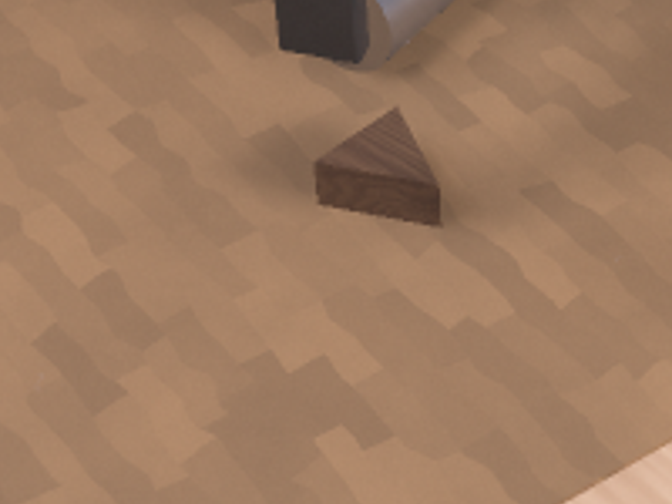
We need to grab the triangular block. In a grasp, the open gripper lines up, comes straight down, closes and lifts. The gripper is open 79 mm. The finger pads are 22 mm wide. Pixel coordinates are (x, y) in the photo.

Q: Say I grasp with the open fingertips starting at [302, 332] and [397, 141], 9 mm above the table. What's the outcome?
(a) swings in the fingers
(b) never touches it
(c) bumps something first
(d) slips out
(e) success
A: c
